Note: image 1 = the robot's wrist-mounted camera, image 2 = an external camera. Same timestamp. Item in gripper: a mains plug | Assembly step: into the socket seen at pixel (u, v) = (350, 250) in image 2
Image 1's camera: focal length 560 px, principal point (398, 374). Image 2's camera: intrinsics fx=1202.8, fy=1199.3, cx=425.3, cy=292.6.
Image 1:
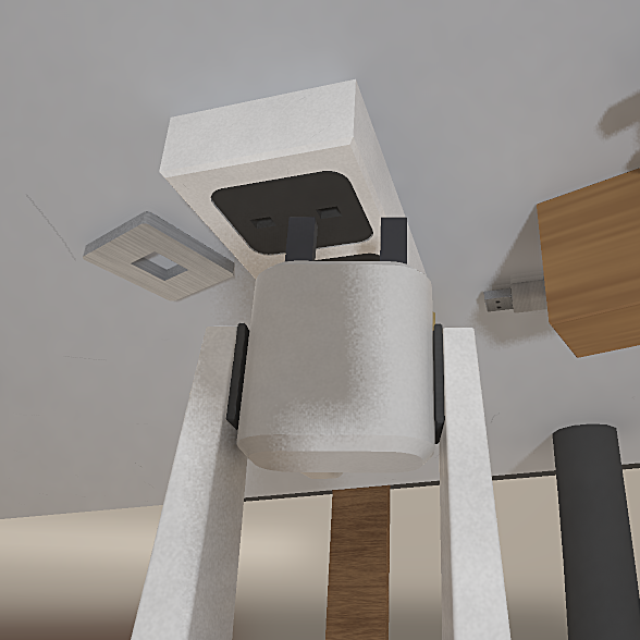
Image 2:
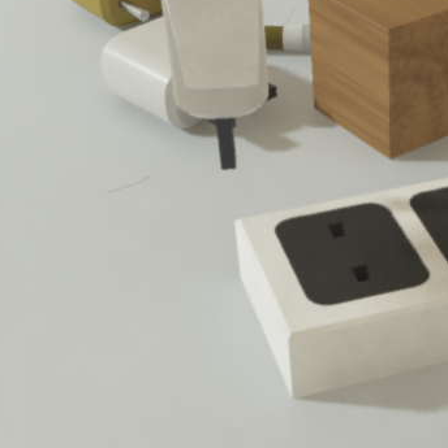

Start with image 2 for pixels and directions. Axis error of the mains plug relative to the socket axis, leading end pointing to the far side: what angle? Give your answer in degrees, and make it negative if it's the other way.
0
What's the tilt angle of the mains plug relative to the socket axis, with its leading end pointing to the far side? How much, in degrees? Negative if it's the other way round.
0
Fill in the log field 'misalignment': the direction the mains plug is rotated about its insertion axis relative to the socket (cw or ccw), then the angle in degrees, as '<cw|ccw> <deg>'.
cw 13
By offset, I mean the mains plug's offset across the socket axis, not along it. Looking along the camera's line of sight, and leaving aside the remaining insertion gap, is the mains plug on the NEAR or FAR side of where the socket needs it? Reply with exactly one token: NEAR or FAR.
FAR
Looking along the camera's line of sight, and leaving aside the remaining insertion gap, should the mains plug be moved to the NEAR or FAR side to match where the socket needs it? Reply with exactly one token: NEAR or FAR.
NEAR
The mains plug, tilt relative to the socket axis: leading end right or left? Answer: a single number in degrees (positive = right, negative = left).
0
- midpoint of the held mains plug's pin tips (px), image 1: (348, 220)
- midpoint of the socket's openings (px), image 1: (295, 217)
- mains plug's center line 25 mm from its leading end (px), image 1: (344, 311)
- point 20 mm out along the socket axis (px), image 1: (290, 273)
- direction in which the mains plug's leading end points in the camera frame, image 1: [0.01, -0.93, 0.37]
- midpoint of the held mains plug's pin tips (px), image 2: (229, 143)
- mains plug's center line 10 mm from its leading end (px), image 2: (225, 111)
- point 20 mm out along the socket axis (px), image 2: (348, 190)
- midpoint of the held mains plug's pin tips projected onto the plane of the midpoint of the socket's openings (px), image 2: (236, 217)
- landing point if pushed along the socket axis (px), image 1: (352, 142)
